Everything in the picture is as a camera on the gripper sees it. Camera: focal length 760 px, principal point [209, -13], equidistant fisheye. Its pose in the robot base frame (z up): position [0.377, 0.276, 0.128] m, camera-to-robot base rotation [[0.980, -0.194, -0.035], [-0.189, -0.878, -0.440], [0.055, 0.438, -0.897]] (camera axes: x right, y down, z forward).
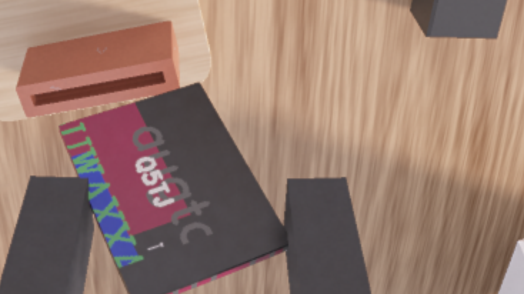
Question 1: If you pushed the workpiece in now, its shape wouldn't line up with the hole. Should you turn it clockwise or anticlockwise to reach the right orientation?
Turn it anticlockwise.
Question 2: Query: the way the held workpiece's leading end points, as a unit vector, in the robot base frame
[-0.31, 0.38, -0.87]
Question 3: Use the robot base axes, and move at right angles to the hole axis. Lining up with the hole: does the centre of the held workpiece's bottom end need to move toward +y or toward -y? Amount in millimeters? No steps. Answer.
-y, 3.5 mm
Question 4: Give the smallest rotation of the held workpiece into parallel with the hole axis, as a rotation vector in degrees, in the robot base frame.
[-23, -19, 0]
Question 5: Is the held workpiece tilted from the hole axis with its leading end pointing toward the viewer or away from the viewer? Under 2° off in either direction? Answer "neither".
toward
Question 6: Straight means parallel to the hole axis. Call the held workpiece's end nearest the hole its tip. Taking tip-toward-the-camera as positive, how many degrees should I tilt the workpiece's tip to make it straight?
-16 degrees
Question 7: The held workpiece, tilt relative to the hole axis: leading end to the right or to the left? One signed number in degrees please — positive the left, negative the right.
25
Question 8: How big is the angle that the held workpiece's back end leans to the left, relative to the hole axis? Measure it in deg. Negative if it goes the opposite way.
-25
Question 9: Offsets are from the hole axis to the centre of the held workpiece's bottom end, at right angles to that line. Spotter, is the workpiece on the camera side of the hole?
Yes
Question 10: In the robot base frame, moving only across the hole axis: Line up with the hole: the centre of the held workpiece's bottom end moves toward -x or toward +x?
-x
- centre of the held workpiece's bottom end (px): [130, 106]
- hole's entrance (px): [97, 89]
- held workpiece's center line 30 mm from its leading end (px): [210, 265]
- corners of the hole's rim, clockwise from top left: [29, 95], [162, 71], [165, 82], [34, 106]
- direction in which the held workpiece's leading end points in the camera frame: [-0.42, -0.65, 0.63]
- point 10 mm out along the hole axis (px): [92, 122]
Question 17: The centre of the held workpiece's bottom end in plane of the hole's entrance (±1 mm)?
no
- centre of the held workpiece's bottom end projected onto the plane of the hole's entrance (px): [132, 65]
